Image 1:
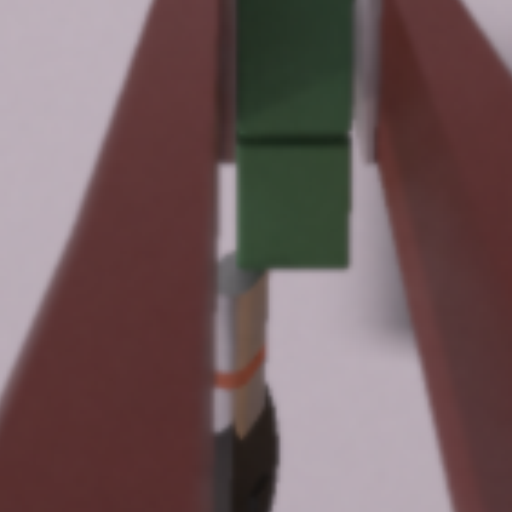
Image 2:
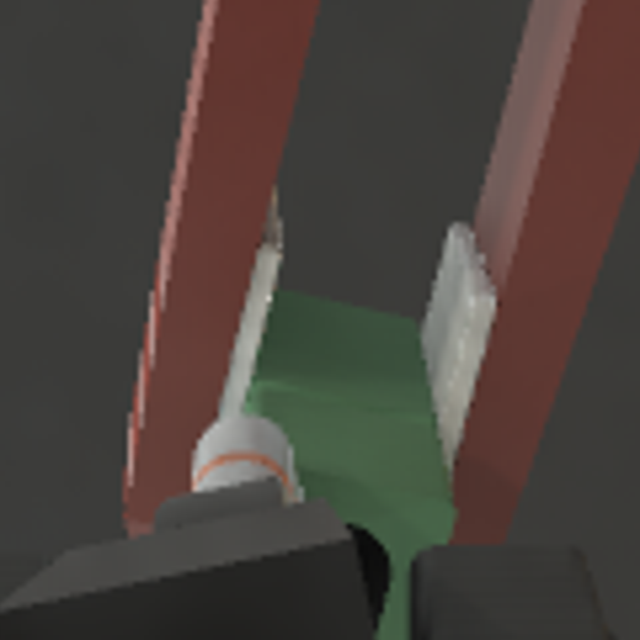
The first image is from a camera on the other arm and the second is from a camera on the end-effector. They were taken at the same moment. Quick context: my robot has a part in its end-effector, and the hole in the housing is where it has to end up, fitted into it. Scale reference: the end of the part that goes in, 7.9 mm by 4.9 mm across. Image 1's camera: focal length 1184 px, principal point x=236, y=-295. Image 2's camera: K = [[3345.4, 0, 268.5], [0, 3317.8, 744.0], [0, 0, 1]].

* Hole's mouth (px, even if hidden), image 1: x=290, y=226
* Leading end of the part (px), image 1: x=236, y=272
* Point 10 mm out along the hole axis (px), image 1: x=289, y=318
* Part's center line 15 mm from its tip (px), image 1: x=231, y=419
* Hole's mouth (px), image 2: x=325, y=602
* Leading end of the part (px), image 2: x=251, y=488
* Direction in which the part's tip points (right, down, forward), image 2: [0.01, -0.35, 0.94]
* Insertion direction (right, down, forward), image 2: [-0.02, -0.40, 0.92]
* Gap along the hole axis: 1.1 mm
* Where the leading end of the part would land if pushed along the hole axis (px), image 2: x=251, y=481
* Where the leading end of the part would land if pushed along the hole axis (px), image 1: x=236, y=261
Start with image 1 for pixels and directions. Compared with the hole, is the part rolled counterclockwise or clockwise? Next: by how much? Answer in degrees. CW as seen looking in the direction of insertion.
26° counterclockwise
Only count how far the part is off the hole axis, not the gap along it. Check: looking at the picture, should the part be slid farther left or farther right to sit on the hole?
Farther right
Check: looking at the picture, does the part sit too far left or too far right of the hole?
Too far left
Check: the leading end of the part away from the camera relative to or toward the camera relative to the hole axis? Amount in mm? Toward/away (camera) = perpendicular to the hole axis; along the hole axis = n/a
5.7 mm toward
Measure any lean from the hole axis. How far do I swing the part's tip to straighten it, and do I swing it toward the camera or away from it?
3°, toward the camera
